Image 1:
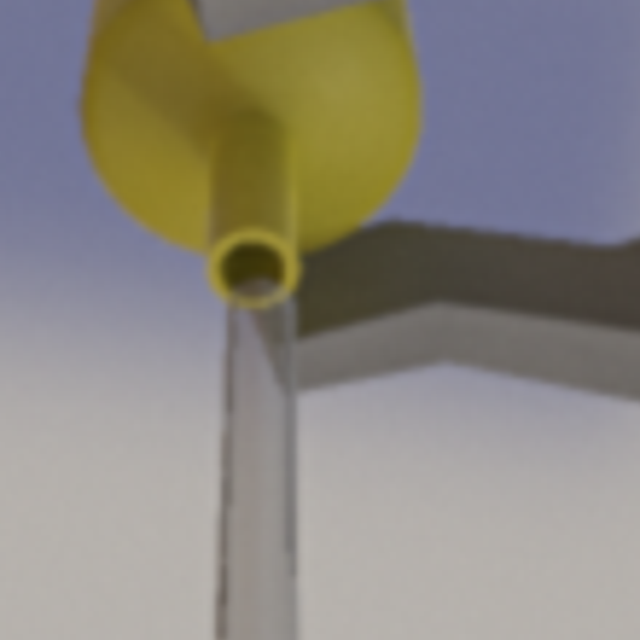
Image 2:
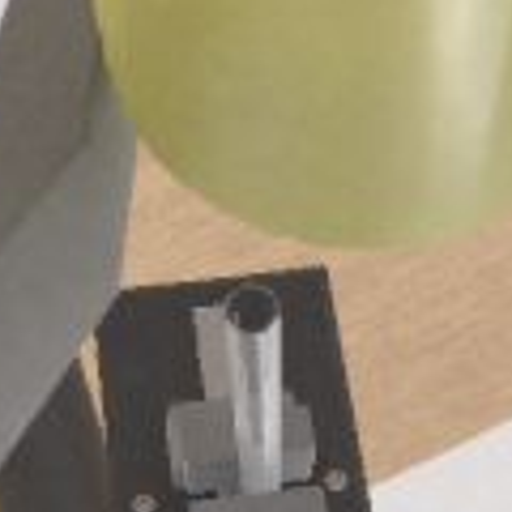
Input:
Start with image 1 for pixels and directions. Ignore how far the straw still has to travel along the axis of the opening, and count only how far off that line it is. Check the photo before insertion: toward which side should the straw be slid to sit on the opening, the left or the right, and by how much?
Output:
The left, 0.8 mm
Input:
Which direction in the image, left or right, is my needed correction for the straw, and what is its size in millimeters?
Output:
Left, 0.8 mm
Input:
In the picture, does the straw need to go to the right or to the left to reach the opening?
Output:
It needs to go to the left.
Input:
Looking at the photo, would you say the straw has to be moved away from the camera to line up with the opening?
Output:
Yes
